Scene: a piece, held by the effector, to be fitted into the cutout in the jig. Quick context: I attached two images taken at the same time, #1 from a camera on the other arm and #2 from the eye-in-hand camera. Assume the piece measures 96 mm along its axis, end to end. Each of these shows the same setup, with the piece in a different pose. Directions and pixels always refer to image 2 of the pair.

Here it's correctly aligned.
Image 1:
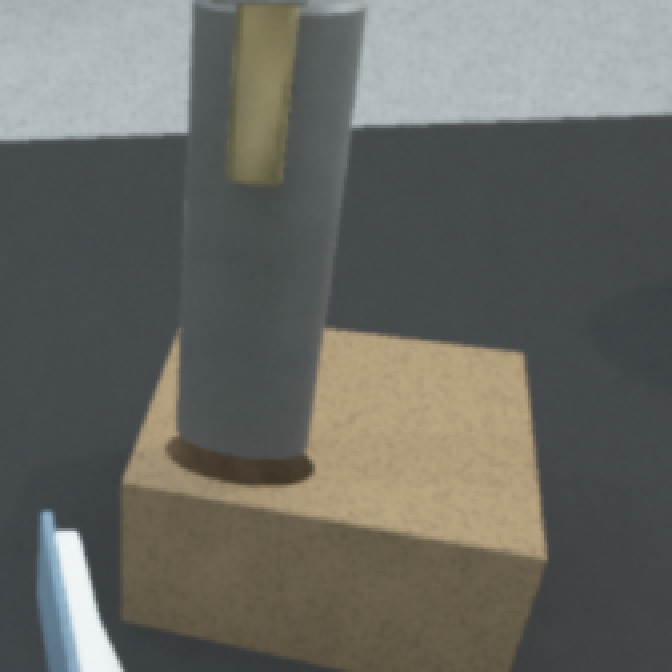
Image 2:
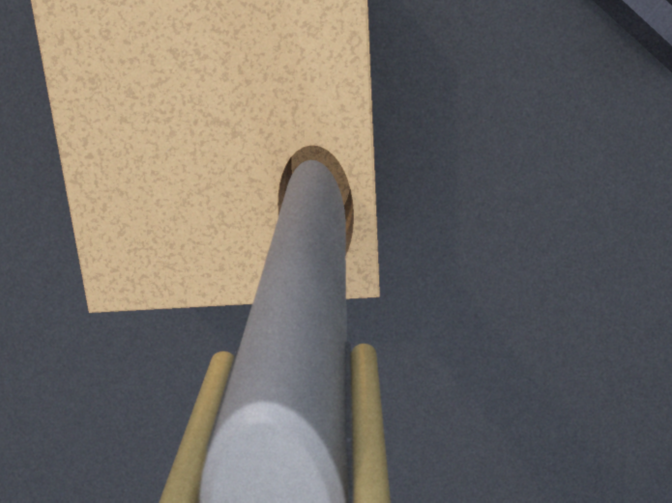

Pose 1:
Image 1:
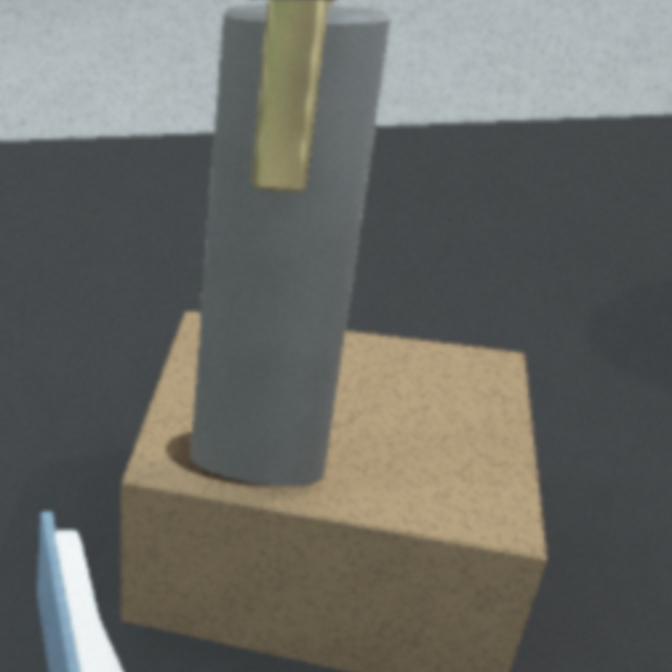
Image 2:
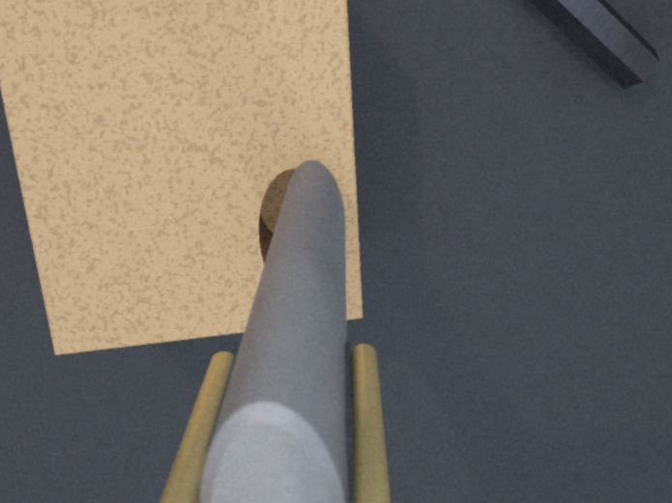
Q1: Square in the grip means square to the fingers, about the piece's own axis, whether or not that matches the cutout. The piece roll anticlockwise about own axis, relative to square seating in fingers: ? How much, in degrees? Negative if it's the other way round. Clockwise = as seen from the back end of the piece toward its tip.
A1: 0

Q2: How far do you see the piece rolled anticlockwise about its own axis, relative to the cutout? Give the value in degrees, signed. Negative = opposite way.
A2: 0

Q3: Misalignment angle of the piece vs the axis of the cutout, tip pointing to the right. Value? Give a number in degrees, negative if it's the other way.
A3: 8

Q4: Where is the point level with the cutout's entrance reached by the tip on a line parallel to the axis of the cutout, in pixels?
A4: (314,217)
